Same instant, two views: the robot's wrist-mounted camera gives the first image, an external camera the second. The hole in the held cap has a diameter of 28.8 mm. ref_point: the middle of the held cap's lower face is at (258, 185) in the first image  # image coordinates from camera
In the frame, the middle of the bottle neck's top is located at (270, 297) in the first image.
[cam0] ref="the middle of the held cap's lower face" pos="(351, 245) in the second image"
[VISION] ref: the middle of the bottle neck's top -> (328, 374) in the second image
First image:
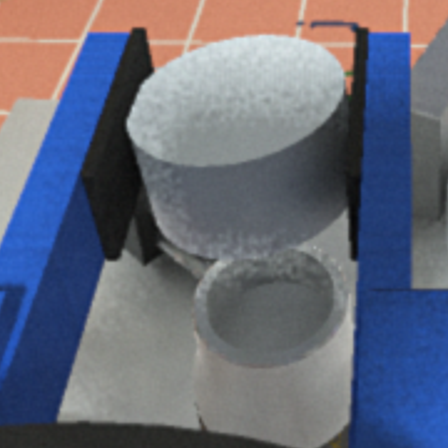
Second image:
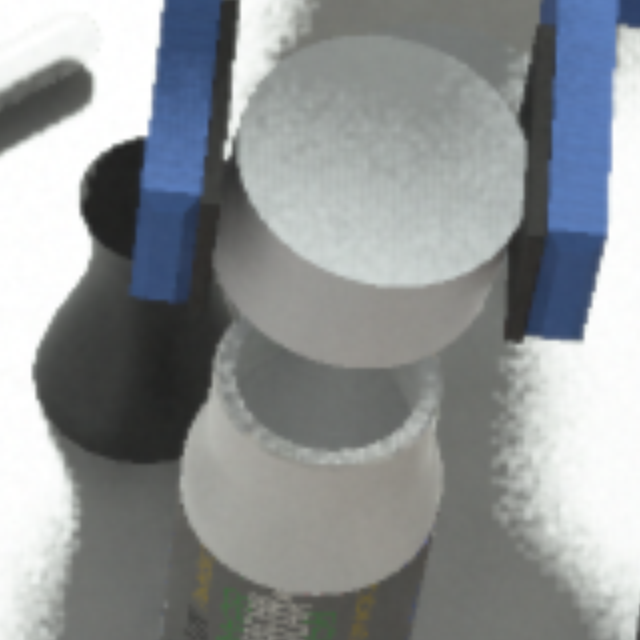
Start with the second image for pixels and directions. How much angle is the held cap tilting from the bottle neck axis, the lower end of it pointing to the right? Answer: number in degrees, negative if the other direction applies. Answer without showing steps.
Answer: -6
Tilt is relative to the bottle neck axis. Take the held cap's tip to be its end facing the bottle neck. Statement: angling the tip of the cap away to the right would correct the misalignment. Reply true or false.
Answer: true
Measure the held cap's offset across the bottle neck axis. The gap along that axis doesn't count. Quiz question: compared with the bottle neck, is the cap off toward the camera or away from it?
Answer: Toward it
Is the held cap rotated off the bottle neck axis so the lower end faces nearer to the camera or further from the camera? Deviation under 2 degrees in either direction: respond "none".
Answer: Further
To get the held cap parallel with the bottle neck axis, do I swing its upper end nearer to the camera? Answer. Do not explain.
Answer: No
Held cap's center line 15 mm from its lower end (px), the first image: (240, 109)
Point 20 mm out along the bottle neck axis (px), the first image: (260, 217)
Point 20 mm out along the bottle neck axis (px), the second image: (346, 270)
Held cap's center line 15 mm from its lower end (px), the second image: (378, 172)
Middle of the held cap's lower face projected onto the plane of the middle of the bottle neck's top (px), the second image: (327, 381)
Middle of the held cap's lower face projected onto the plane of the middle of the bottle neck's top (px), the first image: (271, 292)
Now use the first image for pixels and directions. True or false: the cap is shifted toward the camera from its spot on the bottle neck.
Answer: False
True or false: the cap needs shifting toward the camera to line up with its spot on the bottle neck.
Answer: True
